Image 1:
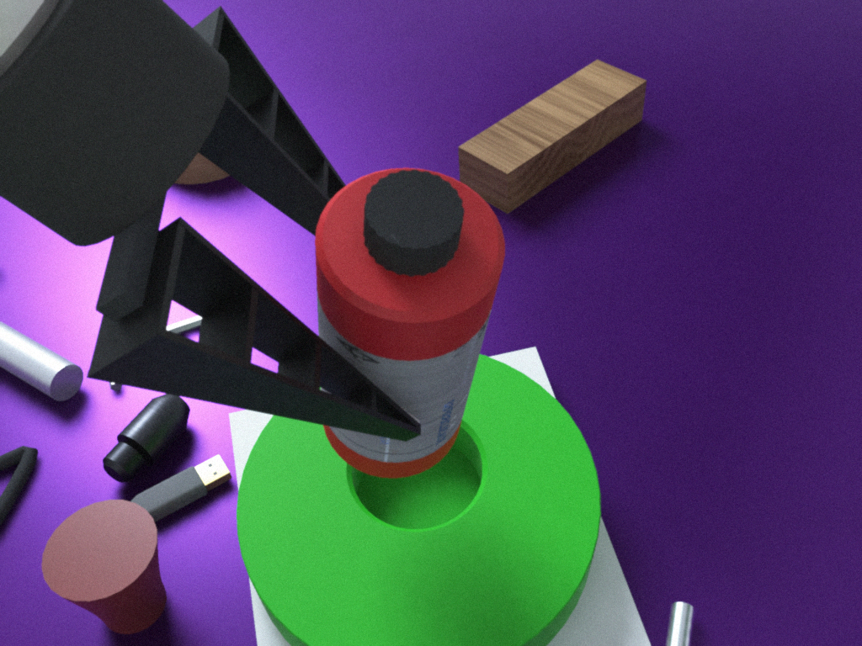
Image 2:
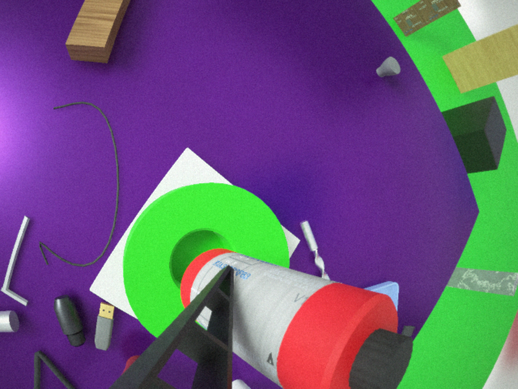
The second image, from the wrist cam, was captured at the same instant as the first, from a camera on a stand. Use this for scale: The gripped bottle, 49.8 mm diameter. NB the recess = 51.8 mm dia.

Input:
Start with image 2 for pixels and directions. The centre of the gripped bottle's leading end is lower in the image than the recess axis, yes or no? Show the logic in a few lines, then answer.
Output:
Leading end at x=215, y=286, recess at x=205, y=264
Gap along the axis ≈ 38.8 mm
Pushed straight in, it lands at x=198, y=270
Its miss has a component of 6.3 px down in the image
Scale that way ≈ 1.26 px/mm
Offset = 6.3 / 1.26 = 5.0 mm
=> Yes

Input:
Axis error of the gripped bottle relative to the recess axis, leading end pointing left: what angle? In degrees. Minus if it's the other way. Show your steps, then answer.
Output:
Leading end at x=215, y=286
50 mm back along its center line: x=265, y=313
If it were straight, that would be at x=251, y=316
The difference has a component of 15.5 px right
At about 1.87 px/mm, that's 15.5 / 1.87 = 8.3 mm
Its rear end leans asin(8.3 / 50) = 10° that way, so its leading end points left
=> 10

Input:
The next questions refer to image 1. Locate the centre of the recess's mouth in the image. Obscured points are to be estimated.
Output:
x=416, y=466

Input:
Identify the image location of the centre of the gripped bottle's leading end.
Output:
x=391, y=415

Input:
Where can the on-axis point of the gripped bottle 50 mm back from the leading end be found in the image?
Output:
x=399, y=347

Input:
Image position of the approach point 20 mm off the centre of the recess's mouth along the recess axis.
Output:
x=414, y=440

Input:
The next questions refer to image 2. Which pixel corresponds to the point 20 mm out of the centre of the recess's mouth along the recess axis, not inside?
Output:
x=213, y=270

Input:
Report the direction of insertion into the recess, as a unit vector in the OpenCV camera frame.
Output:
[-0.47, 0.00, 0.88]

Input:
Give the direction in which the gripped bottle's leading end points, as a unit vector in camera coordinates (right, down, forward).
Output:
[-0.61, -0.01, 0.79]

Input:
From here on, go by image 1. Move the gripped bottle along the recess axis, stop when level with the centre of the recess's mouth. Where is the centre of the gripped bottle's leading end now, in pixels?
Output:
x=398, y=467
